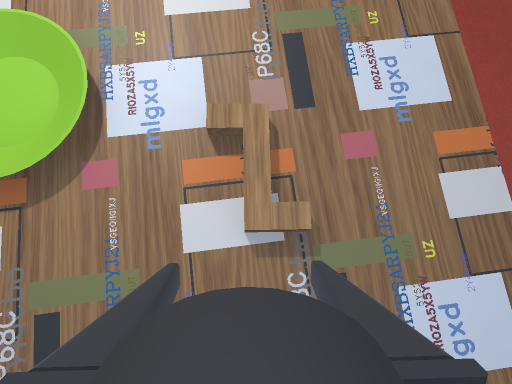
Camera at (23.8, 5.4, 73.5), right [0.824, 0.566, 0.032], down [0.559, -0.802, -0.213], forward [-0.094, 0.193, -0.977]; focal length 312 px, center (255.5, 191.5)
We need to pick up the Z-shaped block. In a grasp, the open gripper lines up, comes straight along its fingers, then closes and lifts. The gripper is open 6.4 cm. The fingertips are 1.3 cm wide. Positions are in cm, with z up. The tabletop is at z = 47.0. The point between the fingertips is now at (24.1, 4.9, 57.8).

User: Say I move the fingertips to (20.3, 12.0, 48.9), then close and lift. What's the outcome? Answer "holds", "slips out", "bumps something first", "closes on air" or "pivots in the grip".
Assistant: holds
